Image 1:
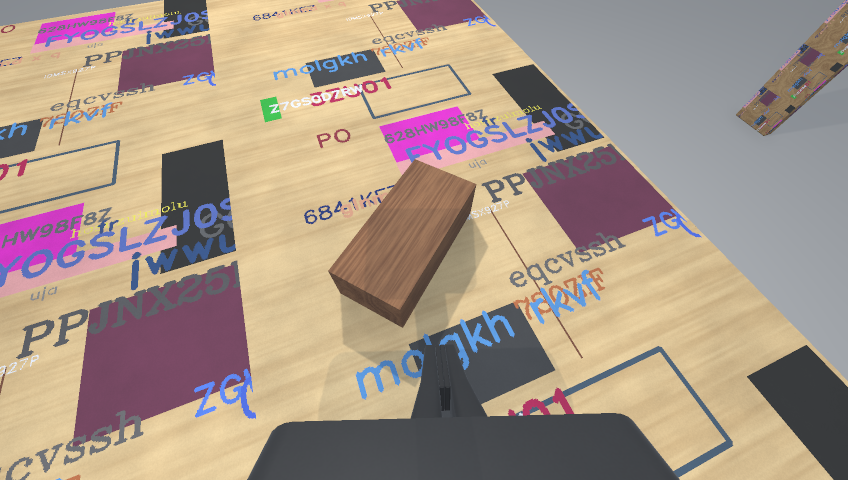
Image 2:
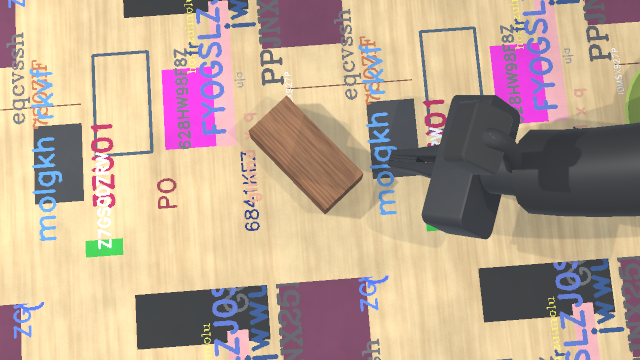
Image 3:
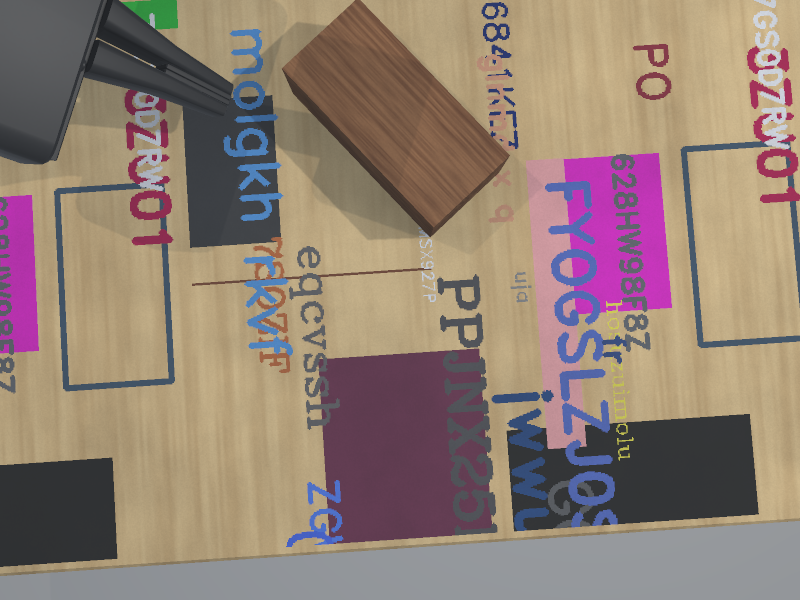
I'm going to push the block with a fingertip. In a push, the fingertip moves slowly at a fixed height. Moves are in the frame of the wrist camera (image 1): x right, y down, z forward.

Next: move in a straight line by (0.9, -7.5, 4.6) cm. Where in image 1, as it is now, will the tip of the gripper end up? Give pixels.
(450, 216)

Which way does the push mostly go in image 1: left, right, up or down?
up

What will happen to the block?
It slides, and turns counterclockwise by about 10° (seen from above).

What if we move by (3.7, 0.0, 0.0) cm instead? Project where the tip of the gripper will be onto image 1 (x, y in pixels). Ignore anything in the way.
(510, 354)

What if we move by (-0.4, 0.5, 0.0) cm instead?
(433, 364)

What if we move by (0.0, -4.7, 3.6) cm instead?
(437, 261)
